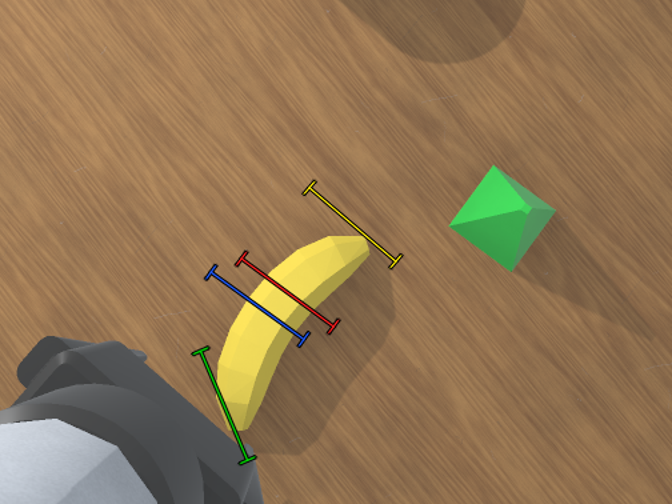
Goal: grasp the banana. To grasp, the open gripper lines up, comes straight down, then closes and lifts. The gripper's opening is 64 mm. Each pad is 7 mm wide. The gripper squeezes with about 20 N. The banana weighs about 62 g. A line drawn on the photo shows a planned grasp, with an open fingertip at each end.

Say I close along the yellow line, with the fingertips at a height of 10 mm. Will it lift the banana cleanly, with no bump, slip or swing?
No.
